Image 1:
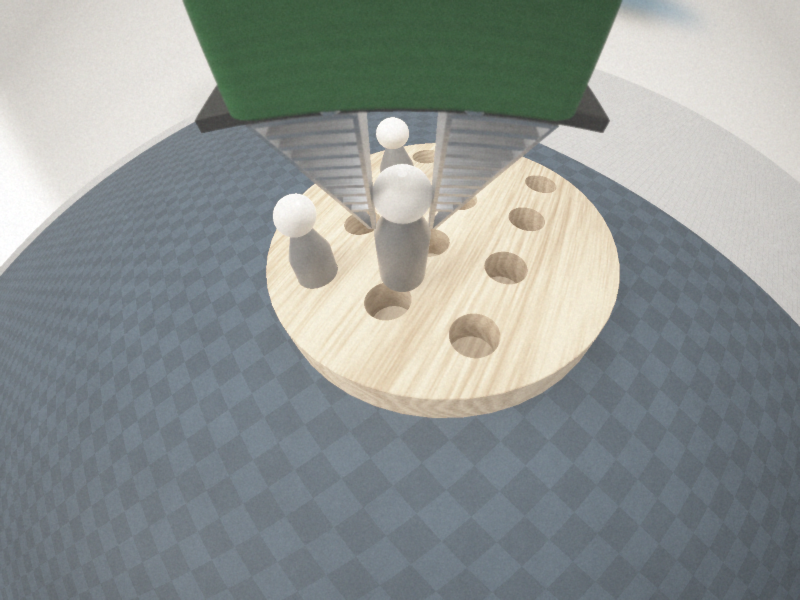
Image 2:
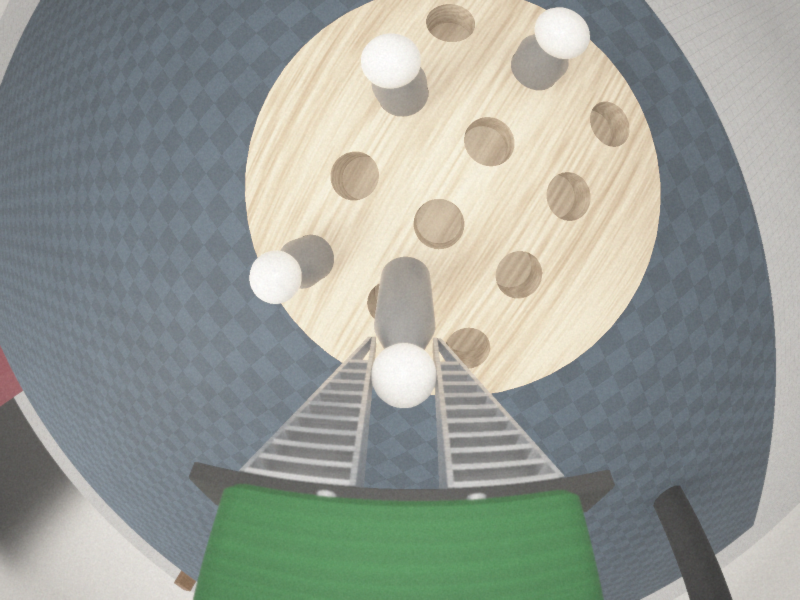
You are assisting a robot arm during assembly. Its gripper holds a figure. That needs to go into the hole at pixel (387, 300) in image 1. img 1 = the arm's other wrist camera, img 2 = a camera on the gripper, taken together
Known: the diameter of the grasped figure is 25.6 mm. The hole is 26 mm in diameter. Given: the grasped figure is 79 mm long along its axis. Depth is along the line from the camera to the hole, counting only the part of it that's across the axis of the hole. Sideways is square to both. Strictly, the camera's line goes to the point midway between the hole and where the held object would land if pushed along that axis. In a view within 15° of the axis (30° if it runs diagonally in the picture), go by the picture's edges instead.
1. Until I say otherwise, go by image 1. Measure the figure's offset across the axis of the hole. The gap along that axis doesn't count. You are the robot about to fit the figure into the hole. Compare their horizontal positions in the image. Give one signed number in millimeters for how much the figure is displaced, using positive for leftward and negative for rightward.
-10.6 mm
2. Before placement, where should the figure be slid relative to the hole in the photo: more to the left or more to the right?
It should be slid more to the left.
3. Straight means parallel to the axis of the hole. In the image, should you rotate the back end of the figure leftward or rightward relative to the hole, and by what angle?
Leftward, 3°
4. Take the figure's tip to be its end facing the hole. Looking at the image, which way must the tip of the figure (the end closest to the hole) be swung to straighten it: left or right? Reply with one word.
right
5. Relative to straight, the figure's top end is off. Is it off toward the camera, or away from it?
toward
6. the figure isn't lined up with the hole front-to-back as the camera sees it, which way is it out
back, away from the camera
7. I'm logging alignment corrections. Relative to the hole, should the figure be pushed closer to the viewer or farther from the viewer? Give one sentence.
It should be pushed closer to the viewer.
